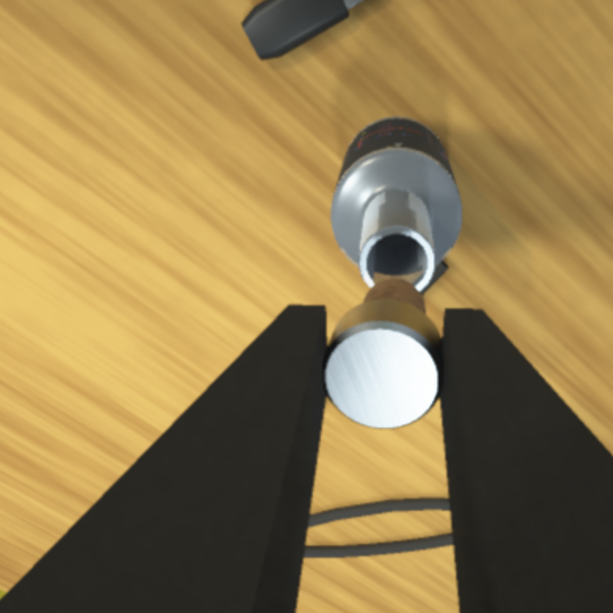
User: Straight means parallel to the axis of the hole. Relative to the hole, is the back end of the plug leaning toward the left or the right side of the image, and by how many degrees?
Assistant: Toward the left side, 4 degrees
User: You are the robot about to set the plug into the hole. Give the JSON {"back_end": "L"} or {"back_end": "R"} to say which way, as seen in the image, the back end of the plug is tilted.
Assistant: {"back_end": "L"}
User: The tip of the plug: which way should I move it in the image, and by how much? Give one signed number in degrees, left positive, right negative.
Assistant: 4°
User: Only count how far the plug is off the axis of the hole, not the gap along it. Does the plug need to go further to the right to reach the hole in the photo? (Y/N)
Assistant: Y
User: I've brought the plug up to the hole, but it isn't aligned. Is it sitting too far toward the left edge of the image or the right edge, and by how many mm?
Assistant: The left edge, 0.7 mm
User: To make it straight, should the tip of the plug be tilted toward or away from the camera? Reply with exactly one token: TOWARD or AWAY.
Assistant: TOWARD
